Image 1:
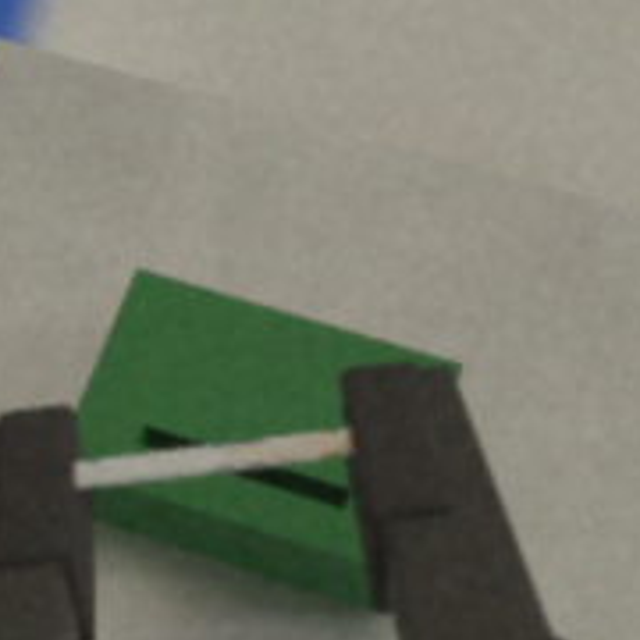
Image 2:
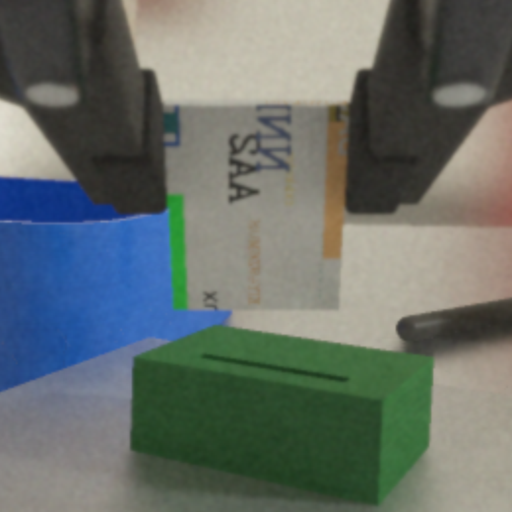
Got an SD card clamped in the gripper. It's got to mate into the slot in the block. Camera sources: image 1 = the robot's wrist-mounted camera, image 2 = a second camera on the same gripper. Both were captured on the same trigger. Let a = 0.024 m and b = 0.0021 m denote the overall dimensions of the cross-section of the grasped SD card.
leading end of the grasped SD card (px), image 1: [220, 461]
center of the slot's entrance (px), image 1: [242, 466]
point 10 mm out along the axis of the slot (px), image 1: [241, 429]
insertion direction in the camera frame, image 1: [0.05, 0.44, 0.90]
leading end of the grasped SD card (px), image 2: [256, 307]
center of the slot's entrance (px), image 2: [270, 367]
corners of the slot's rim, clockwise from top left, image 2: [195, 357], [203, 353], [351, 377], [344, 382]
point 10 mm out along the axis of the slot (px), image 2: [273, 301]
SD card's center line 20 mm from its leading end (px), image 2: [256, 184]
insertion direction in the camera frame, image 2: [-0.04, 1.00, 0.06]
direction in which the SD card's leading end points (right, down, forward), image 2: [0.00, 0.89, 0.45]
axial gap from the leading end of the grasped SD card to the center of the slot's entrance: 9.7 mm
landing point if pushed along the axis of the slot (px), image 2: [253, 372]
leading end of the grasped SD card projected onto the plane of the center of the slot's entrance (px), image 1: [222, 496]
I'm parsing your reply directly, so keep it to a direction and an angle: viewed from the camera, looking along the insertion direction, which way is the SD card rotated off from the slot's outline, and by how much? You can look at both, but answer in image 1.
counterclockwise 26°
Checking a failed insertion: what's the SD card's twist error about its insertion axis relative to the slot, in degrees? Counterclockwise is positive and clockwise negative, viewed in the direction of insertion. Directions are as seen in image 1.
26°
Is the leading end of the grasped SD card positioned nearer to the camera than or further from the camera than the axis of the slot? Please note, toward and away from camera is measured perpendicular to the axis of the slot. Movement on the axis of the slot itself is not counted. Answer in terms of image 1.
nearer
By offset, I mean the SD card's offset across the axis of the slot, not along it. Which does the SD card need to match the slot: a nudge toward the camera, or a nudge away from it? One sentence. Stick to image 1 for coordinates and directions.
It needs a nudge away from the camera.
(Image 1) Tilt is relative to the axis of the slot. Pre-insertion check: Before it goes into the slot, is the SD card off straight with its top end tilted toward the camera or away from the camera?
Its top end is tilted 23° toward the camera.
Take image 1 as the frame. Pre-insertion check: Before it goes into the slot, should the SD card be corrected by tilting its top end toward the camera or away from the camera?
Its top end should be tilted 23° away from the camera.
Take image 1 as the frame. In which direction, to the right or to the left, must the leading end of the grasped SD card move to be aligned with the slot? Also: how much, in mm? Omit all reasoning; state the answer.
2.4 mm right
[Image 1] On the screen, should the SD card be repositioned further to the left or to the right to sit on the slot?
It should be repositioned further to the right.
